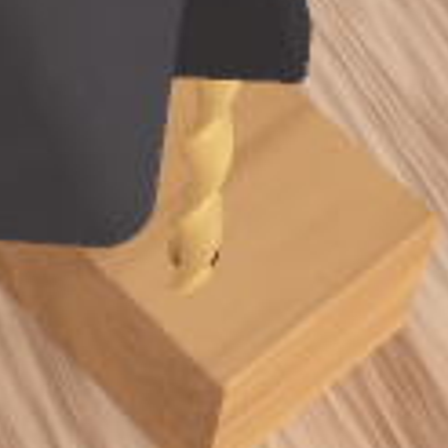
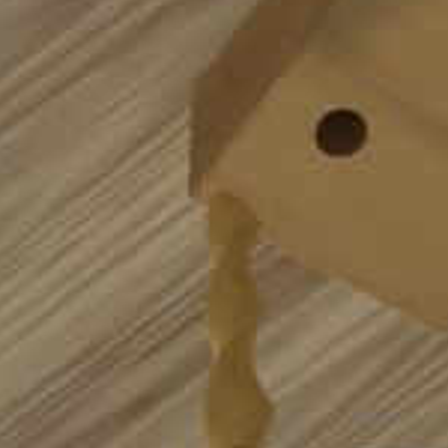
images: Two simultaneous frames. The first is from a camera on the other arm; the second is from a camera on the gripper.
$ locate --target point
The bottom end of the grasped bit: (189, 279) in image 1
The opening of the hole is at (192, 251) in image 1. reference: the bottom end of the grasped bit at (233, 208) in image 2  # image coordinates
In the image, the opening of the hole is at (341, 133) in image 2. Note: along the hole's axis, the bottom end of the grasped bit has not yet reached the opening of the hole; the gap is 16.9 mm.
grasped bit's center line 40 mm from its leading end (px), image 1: (208, 113)
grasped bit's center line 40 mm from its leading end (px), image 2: (239, 404)
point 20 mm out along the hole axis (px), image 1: (207, 178)
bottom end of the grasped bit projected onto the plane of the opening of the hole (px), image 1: (177, 338)
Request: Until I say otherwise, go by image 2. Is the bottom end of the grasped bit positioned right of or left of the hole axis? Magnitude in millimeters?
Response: left, 15.4 mm
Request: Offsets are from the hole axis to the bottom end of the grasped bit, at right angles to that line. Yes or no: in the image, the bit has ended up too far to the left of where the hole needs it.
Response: Yes
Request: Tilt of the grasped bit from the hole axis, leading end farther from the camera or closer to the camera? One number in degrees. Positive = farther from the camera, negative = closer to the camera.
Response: +3
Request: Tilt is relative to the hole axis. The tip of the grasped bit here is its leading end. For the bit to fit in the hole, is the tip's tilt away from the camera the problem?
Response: Yes
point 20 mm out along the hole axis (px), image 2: (354, 208)
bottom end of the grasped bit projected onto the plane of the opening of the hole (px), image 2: (232, 144)
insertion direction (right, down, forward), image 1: [-0.03, 0.62, 0.79]
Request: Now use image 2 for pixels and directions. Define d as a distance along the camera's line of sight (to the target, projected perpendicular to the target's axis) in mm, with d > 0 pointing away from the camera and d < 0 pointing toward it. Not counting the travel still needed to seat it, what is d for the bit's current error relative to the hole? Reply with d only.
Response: -0.8
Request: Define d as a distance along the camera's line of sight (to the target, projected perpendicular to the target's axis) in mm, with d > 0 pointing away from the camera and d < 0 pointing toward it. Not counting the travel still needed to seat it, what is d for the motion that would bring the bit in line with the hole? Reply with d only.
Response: 0.8
